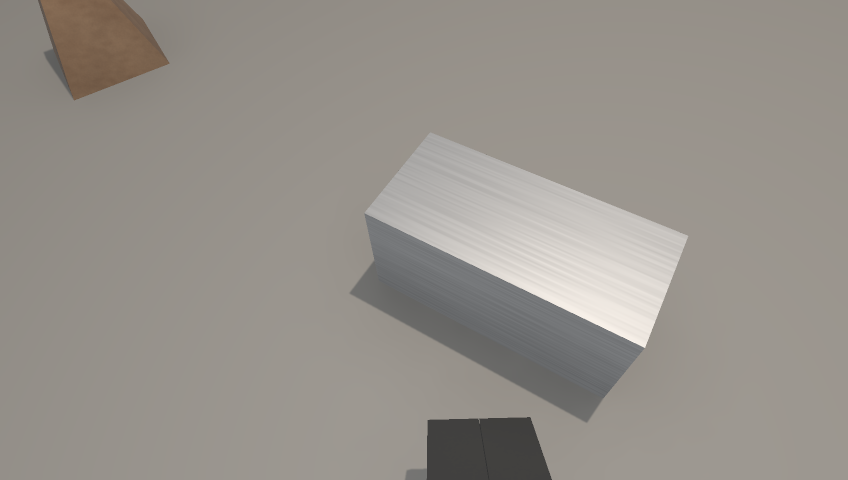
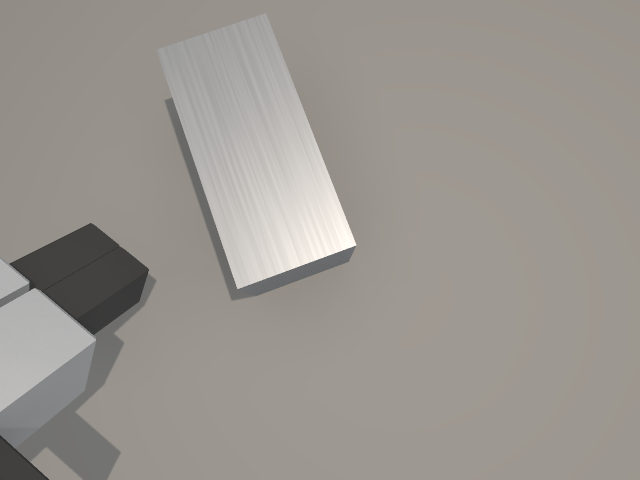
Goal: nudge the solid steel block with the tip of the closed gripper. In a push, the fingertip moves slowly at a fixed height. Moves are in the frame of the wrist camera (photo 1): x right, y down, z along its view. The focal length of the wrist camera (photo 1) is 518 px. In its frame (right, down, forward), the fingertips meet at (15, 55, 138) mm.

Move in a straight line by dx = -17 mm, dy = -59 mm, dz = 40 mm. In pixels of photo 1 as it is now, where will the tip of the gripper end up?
(416, 229)

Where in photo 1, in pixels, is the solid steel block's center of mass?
(514, 261)

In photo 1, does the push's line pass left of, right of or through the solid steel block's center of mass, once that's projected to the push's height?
Left of it

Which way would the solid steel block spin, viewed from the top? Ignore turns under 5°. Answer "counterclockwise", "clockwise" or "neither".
clockwise
